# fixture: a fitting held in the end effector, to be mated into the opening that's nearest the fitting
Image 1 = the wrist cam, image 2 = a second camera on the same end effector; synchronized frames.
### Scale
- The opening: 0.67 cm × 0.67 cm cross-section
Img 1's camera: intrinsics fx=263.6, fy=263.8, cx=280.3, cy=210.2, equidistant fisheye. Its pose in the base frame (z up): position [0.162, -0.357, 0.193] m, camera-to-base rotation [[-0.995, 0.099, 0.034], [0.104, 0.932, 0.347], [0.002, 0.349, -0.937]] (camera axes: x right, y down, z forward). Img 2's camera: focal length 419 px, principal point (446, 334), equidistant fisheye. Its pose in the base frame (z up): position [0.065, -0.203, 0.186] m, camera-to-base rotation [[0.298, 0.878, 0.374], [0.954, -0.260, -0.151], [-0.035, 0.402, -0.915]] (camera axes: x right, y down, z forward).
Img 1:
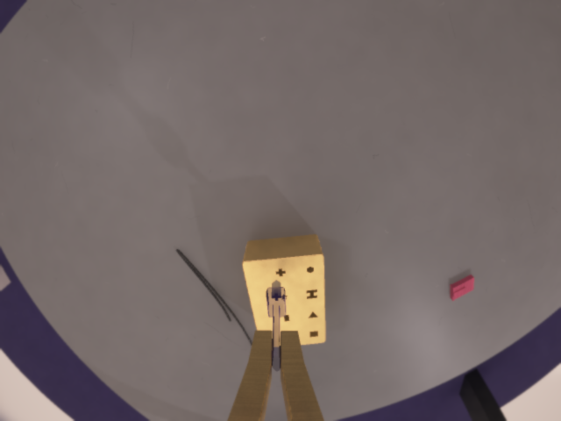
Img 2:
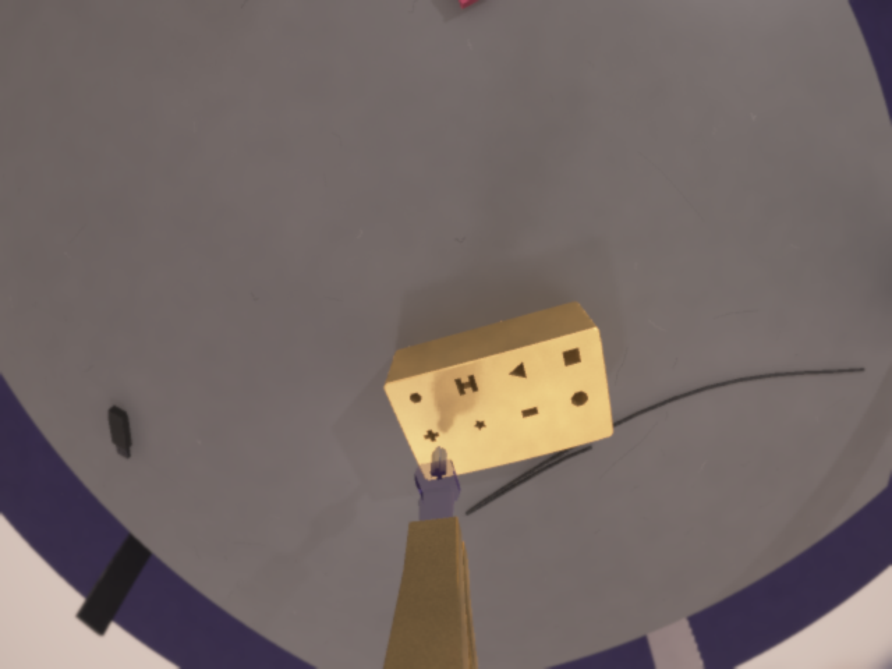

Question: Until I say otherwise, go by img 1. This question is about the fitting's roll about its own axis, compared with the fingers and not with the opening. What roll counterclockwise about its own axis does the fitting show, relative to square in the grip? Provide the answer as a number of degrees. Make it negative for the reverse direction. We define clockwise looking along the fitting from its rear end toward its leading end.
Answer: 4

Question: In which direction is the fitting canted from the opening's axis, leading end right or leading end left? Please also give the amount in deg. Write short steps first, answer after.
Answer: Leading end at (276, 281)
50 mm back along its center line: (276, 334)
If it were straight, that would be at (275, 333)
The difference has a component of 0.9 px right
At about 1.8 px/mm, that's 0.9 / 1.8 = 0.5 mm
Its rear end leans asin(0.5 / 50) = 1° that way, so its leading end points left
Answer: Left, 1°

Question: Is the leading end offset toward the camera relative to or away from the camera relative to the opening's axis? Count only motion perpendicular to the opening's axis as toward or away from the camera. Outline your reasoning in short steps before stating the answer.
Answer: Img 1: leading end at (276, 281), opening at (280, 272)
Img 2: leading end at (439, 449), opening at (431, 436)
Let g be the gap along the axis, d the offset away from img 1's camera, and s the offset to the right in img 1
s ≈ -2.9 mm
In img 1 it looks 6.6 mm out along the axis: 0.56 g + 0.83 d + 0.01 s = 6.6
In img 2 it looks 5.4 mm out along the axis: 0.61 g - 0.23 d - 0.76 s = 5.4
Solving: g = 6.6 mm, d = 3.5 mm
Answer: Away

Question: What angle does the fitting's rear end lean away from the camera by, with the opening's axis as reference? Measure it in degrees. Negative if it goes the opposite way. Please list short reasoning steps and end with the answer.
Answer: Leading end at (276, 281)
50 mm back along its center line: (276, 334)
If it were straight, that would be at (275, 333)
The difference has a component of 0.9 px away from the camera
At about 1.18 px/mm, that's 0.9 / 1.18 = 0.8 mm
Its rear end leans asin(0.8 / 50) = 1° that way, so its leading end points toward the camera
Answer: 1
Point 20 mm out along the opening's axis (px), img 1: (280, 289)
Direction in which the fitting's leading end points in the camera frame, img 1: [-0.01, -0.36, 0.93]
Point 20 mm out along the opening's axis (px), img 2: (428, 464)
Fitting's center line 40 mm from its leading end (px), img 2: (435, 514)
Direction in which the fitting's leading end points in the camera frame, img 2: [0.02, -0.39, 0.92]
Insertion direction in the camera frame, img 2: [0.04, -0.40, 0.92]
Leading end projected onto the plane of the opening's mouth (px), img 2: (440, 440)
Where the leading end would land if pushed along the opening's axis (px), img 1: (276, 276)
